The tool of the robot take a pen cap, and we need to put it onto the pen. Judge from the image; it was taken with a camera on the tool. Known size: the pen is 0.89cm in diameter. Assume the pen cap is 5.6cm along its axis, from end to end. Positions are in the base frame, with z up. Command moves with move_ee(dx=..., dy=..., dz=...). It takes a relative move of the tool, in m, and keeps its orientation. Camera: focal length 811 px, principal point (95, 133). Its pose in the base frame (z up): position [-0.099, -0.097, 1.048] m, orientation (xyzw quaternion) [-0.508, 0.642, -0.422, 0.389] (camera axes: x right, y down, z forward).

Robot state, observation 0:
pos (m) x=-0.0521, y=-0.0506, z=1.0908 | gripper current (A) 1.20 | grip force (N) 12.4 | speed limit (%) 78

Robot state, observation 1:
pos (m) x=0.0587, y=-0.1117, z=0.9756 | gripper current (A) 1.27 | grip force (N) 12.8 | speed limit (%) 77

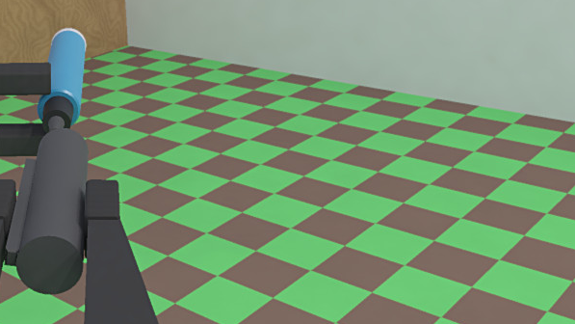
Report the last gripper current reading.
1.27 A
